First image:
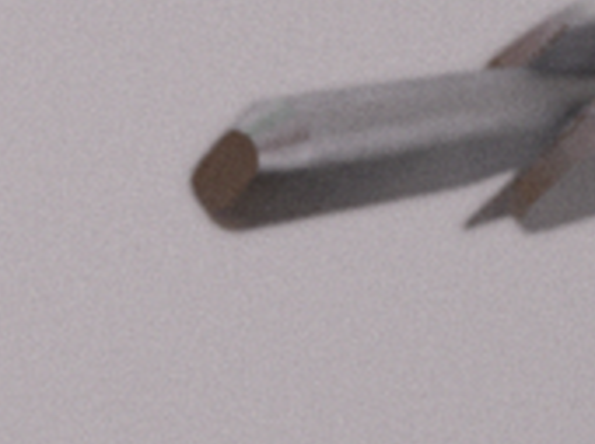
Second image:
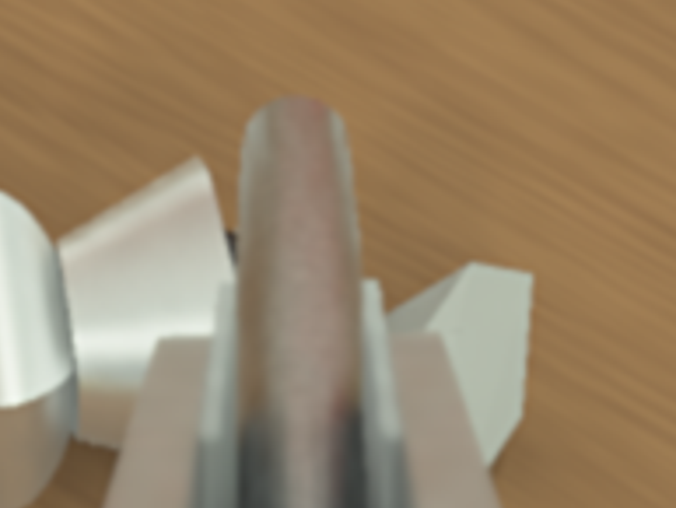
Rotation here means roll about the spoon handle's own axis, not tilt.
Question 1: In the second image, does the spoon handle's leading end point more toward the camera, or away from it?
Away
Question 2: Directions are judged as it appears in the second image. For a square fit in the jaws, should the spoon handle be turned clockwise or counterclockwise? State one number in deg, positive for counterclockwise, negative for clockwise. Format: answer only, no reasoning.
4.6
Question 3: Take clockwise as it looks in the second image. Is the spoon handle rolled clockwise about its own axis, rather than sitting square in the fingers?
Yes
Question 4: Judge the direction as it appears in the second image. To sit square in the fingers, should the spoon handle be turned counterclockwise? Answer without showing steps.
Yes
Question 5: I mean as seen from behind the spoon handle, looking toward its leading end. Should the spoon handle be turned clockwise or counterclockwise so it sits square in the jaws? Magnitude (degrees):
Counterclockwise, 4.6 deg
